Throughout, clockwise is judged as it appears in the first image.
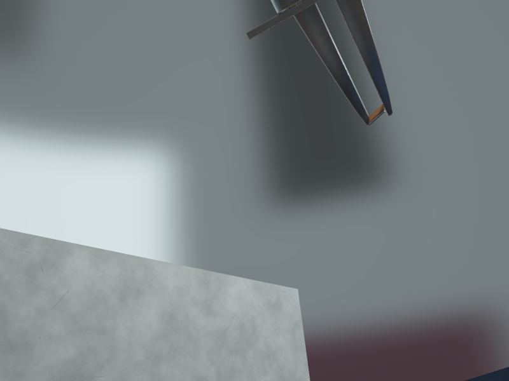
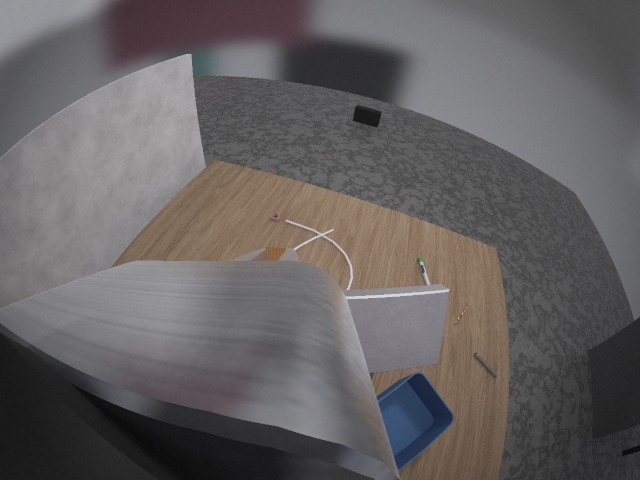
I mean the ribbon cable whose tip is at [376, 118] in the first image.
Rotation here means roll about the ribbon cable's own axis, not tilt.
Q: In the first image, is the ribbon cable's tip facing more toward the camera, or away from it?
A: Toward

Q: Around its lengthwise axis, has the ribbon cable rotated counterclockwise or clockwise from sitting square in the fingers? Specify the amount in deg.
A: Counterclockwise, 18°

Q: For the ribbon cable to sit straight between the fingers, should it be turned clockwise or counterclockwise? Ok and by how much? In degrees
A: Clockwise, 18°
